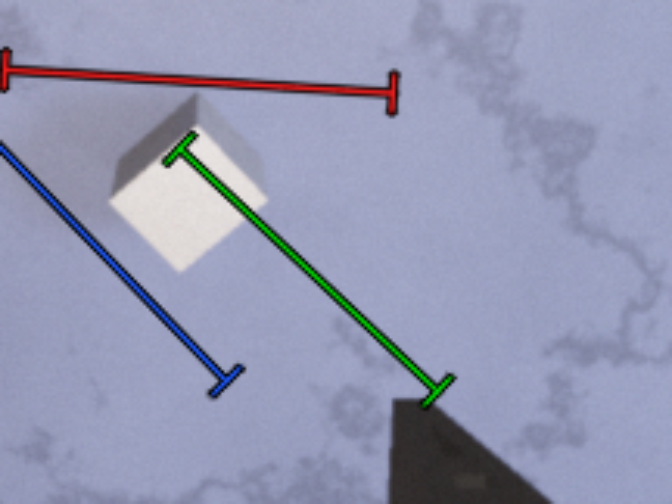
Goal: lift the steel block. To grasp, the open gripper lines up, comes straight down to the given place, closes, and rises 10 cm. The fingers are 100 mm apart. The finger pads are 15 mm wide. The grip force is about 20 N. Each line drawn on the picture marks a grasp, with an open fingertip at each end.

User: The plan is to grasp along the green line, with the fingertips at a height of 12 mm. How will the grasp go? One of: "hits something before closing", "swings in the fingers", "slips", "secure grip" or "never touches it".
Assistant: hits something before closing
